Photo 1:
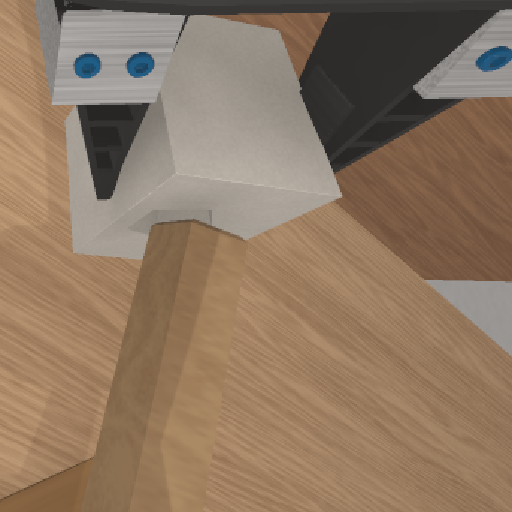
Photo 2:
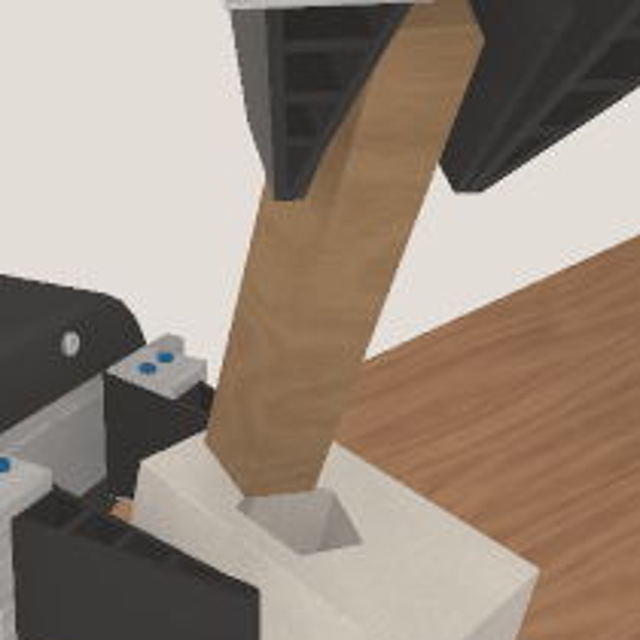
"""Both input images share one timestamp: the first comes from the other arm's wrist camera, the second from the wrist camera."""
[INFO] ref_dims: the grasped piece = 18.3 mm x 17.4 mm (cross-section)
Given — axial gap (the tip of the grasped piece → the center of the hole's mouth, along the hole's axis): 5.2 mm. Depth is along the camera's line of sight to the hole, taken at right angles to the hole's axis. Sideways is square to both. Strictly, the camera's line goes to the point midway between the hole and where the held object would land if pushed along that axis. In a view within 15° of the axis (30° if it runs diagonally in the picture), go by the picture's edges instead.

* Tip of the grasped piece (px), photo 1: (200, 233)
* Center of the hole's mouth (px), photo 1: (172, 223)
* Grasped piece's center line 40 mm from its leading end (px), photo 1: (156, 441)
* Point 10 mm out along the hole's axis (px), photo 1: (179, 266)
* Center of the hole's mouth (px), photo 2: (298, 512)
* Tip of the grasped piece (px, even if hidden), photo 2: (261, 456)
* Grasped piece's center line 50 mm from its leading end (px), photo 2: (325, 244)
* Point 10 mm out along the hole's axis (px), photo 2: (310, 461)
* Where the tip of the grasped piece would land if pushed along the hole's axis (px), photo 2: (255, 481)
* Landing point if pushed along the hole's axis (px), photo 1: (195, 210)
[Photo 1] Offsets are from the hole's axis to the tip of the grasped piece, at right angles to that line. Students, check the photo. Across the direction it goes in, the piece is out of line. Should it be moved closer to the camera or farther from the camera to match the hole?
Farther
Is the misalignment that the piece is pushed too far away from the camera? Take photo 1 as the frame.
No
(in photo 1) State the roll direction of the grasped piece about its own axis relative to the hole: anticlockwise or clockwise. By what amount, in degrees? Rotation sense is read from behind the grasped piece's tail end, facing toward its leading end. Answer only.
Clockwise, 12°
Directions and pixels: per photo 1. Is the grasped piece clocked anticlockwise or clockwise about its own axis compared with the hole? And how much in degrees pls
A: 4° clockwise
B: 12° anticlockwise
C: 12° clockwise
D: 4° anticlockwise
C
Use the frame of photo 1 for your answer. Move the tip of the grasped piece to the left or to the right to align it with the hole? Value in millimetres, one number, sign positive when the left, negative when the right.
5.2
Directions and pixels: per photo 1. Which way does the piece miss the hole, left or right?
right
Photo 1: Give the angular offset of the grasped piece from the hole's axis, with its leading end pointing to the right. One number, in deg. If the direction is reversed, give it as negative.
20
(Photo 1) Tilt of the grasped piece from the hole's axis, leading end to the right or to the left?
Right
